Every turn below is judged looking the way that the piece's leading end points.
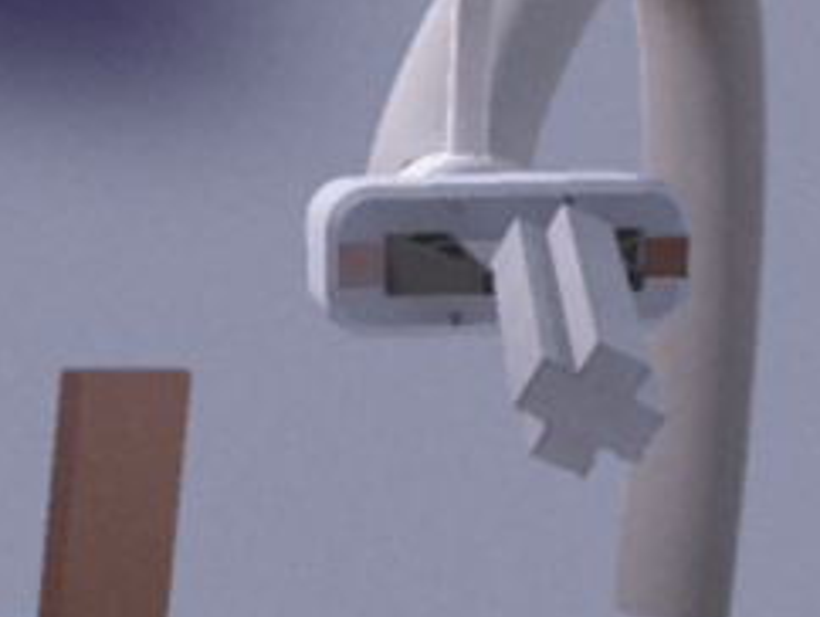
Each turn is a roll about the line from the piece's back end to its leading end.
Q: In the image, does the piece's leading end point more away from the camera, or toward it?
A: toward

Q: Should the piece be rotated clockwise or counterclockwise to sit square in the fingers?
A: clockwise
